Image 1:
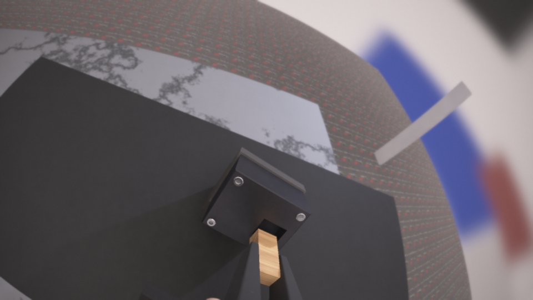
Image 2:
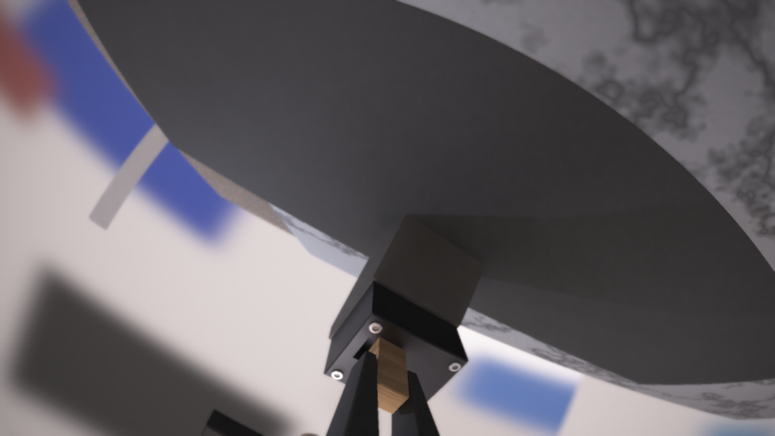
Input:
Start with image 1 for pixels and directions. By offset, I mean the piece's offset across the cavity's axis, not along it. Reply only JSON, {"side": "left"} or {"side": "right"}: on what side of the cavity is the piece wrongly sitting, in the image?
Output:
{"side": "left"}
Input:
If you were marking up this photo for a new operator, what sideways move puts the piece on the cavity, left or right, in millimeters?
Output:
Right, 4.6 mm
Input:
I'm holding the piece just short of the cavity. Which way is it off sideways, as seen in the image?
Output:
Left.
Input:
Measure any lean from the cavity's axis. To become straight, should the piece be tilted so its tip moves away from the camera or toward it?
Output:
It should be tilted so its tip moves away from the camera.
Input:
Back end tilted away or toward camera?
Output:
away
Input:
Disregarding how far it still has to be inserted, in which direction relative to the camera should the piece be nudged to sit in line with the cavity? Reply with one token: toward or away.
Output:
toward
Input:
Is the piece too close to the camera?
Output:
No.
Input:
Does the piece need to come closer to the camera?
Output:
Yes.
